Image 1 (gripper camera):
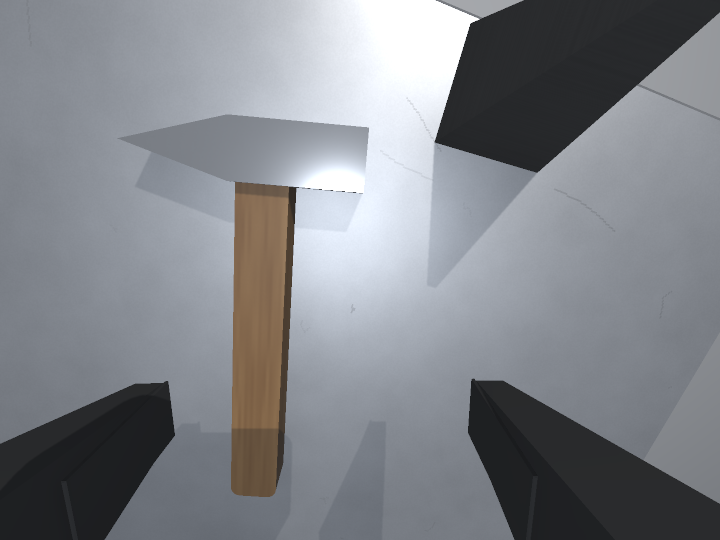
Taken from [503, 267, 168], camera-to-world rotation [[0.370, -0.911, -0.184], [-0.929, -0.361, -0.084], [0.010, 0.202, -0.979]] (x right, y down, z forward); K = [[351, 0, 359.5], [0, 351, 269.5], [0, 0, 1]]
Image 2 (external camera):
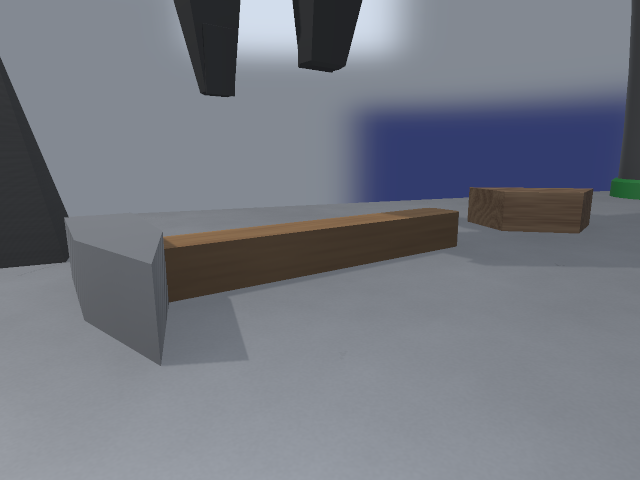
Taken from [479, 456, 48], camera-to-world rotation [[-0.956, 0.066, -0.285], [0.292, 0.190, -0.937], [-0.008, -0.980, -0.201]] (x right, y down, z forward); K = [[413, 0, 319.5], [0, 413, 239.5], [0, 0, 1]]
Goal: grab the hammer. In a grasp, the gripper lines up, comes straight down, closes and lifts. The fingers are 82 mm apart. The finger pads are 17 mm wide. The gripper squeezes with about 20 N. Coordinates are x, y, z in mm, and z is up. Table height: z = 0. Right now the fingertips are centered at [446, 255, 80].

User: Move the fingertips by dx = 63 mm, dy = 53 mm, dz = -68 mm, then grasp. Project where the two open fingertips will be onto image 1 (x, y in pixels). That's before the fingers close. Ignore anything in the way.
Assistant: [172, 145] and [368, 145]

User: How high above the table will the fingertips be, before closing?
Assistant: 13 mm

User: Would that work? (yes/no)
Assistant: no
